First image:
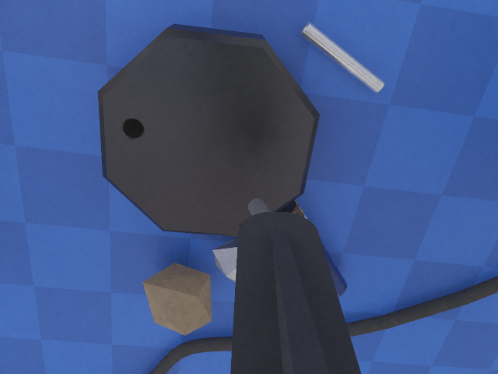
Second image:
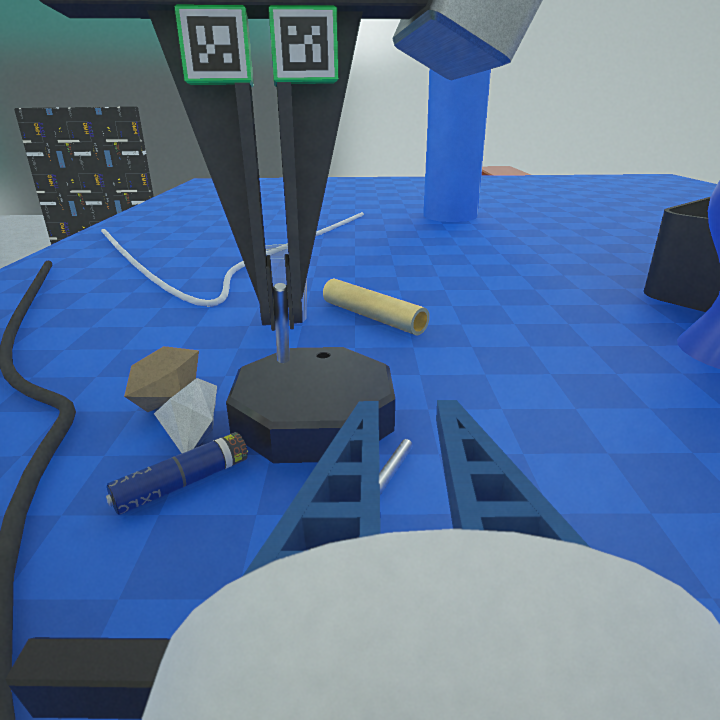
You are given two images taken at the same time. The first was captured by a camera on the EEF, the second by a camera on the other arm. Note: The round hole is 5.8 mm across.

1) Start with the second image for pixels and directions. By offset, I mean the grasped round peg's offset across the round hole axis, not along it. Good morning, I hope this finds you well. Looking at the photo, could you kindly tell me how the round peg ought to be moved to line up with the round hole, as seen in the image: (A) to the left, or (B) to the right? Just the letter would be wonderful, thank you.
B

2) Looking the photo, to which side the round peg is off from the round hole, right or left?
Left

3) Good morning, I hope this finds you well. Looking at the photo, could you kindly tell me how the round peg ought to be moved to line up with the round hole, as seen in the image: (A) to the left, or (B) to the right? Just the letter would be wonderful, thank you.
B

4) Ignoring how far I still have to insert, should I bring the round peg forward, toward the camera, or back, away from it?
I should bring it back.

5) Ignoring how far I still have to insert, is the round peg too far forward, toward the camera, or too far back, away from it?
It's too far forward.

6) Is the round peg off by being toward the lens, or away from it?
Toward the lens, 34.9 mm.

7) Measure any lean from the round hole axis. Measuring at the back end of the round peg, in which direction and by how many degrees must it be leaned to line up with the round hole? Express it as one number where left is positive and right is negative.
+2.2°

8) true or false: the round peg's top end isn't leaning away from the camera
true

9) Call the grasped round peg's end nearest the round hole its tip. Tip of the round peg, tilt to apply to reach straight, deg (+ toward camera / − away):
15.5°
